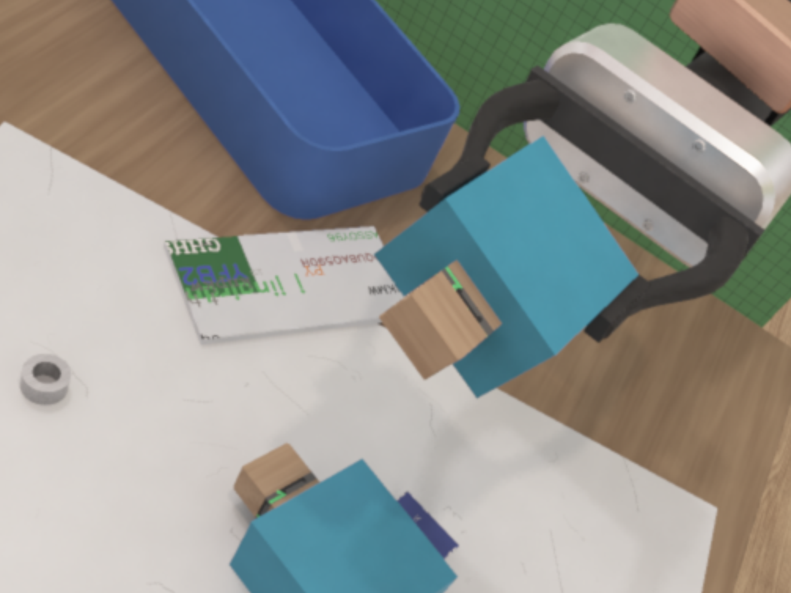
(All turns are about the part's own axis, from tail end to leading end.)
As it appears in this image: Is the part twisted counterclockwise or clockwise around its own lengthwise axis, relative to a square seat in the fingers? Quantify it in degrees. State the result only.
clockwise, 22 deg
